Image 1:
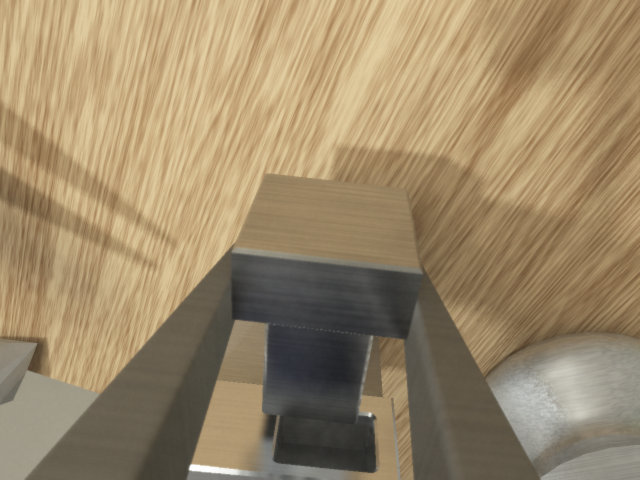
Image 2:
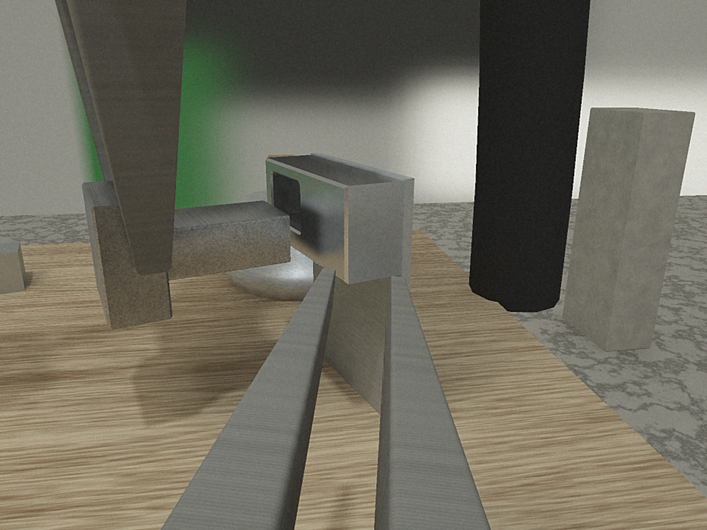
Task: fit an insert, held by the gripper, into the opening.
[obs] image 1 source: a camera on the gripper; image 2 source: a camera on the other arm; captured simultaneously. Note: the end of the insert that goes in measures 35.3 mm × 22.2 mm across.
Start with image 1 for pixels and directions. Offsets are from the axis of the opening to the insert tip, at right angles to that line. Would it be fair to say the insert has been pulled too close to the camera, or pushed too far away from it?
pushed

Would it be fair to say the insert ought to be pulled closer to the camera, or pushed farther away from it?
pulled

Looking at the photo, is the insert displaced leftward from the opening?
Yes

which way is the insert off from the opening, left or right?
left
